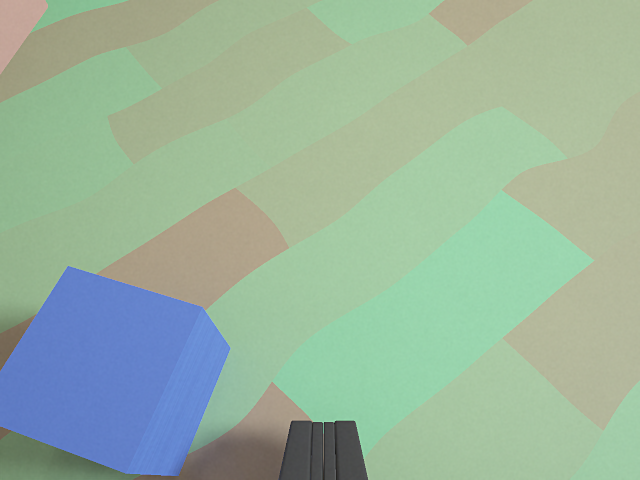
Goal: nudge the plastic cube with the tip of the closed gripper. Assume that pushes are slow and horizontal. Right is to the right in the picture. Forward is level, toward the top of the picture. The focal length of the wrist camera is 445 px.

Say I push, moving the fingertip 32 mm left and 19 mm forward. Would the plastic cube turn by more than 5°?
Yes.
